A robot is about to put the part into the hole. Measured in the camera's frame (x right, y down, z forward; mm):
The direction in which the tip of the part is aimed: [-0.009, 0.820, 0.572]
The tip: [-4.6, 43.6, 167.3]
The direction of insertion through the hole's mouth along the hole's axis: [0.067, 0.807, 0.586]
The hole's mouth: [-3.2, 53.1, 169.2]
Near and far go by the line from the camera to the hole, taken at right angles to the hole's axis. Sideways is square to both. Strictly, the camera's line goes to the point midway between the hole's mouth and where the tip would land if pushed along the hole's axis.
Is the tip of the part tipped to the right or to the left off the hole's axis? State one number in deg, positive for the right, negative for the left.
-4.4
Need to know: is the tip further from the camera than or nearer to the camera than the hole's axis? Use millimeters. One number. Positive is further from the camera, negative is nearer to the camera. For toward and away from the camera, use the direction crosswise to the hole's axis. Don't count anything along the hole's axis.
4.1
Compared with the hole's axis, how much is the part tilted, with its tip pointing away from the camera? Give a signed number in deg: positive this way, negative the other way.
-0.6
